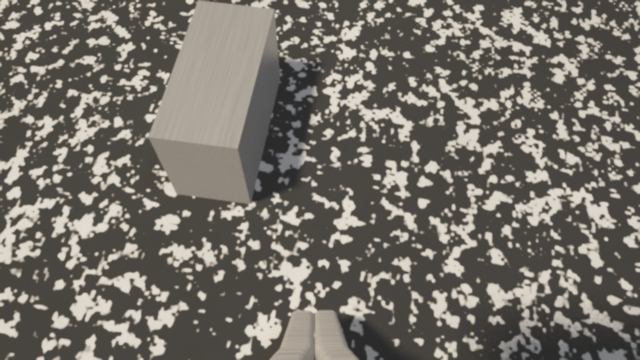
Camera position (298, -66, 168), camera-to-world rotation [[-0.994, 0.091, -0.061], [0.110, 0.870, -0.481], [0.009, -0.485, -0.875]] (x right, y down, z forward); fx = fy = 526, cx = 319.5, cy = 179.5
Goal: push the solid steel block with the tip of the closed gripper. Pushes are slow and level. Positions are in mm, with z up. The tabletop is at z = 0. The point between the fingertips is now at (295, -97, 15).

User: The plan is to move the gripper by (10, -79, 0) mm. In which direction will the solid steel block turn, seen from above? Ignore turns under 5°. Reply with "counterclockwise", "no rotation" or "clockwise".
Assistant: no rotation

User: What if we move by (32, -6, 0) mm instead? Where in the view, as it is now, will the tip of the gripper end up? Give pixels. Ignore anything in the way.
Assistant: (201, 332)

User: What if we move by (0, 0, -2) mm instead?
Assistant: (314, 344)
